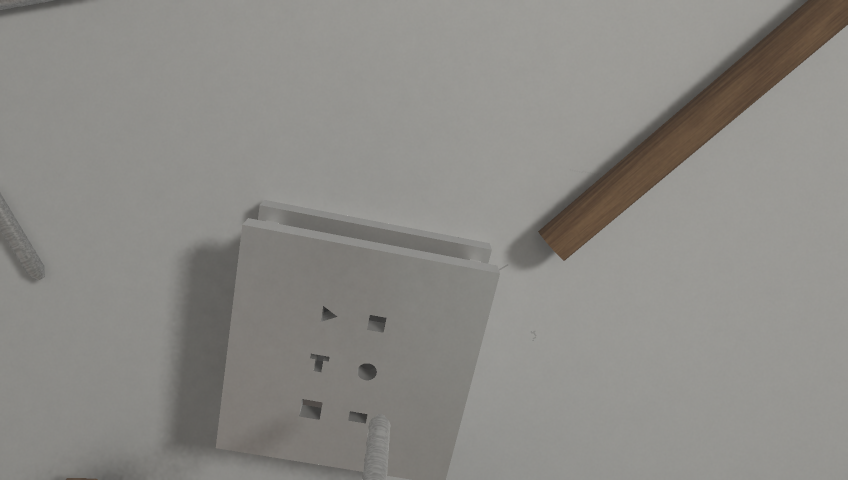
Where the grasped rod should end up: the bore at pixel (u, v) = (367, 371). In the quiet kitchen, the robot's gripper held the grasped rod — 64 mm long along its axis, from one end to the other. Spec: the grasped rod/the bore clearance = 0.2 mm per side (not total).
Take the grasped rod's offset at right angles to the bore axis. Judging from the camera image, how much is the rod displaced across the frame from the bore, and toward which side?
4.0 mm toward the right

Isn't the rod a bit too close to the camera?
Yes

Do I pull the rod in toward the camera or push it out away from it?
Push it out away from the camera, 3.1 mm.

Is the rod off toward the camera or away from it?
toward
